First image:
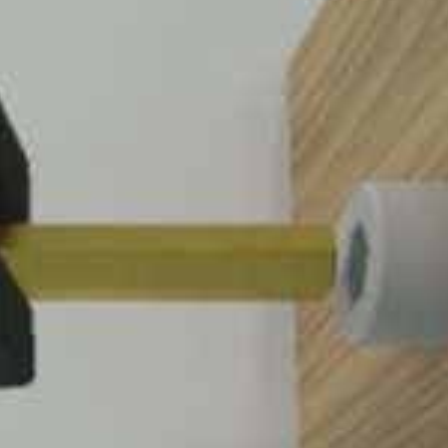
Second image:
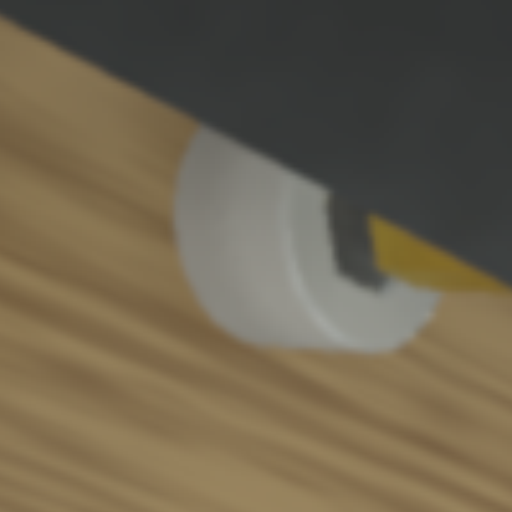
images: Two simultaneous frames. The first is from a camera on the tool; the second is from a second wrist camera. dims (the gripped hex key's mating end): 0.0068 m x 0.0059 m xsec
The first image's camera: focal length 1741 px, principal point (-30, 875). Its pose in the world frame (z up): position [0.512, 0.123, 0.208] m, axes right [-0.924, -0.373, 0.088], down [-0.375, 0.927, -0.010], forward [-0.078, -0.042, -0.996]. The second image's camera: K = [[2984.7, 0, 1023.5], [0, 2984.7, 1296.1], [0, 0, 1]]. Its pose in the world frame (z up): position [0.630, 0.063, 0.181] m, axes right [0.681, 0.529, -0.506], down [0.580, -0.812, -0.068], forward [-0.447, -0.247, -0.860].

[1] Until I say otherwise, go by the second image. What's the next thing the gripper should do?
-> It's lined up and straight, so push it straight in.
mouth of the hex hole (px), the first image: (355, 264)
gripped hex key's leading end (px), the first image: (328, 263)
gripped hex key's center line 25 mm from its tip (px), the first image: (57, 263)
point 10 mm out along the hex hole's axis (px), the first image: (247, 264)
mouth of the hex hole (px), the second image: (373, 228)
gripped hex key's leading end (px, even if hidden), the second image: (403, 229)
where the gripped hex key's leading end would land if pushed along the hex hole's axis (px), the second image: (372, 228)
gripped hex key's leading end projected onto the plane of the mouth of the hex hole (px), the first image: (355, 263)
